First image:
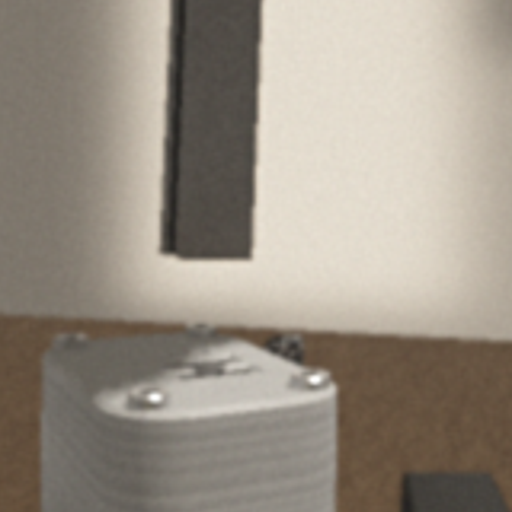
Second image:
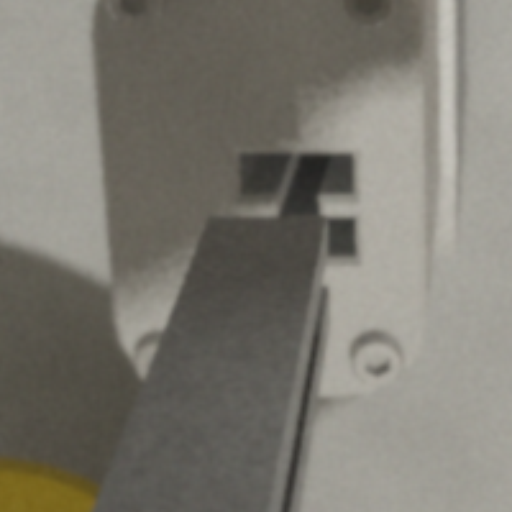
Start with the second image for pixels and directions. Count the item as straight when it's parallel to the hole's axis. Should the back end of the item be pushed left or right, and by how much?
Left, 1.8°
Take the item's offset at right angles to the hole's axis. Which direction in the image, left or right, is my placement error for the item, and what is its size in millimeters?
Left, 1 mm
